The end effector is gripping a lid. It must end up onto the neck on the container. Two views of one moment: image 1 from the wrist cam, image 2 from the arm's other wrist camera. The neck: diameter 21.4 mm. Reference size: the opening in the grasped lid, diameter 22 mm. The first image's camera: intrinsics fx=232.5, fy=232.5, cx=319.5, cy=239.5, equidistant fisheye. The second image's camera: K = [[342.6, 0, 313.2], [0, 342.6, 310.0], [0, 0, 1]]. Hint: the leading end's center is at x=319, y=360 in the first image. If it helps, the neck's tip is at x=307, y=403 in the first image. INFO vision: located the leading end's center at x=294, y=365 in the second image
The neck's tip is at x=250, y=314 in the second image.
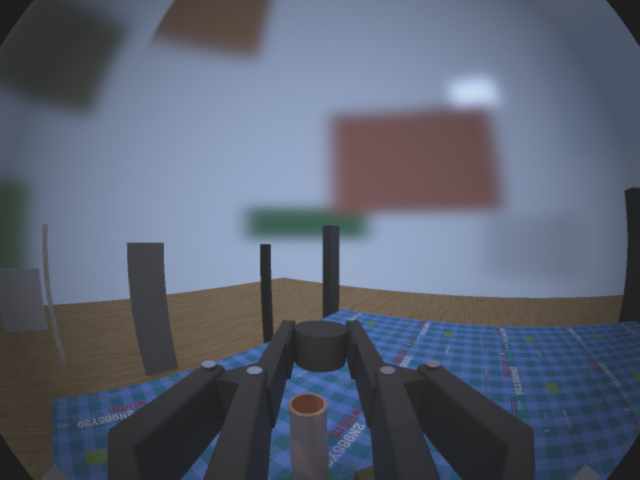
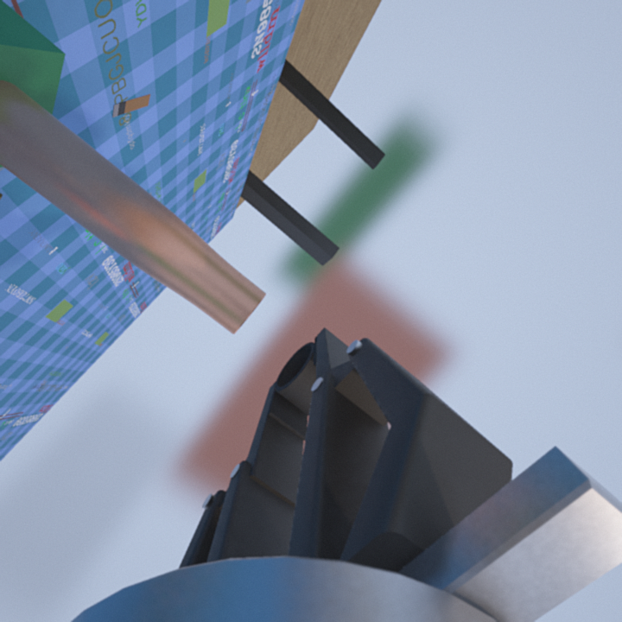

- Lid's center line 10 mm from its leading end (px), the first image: x=320, y=343
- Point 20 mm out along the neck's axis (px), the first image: x=306, y=375
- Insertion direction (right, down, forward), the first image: [0.00, 1.00, 0.00]
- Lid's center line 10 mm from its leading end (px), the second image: x=311, y=379
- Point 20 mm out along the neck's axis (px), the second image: x=288, y=344
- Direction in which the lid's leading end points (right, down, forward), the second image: [-0.74, -0.63, -0.23]
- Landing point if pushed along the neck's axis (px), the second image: x=241, y=324
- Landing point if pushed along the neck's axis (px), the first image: x=319, y=402
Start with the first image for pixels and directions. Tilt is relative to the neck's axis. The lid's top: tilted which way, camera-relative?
Away from the camera.
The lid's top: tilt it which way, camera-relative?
Toward the camera.
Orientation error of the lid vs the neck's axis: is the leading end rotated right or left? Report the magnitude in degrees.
Left, 2 degrees
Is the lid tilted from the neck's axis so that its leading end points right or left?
Left
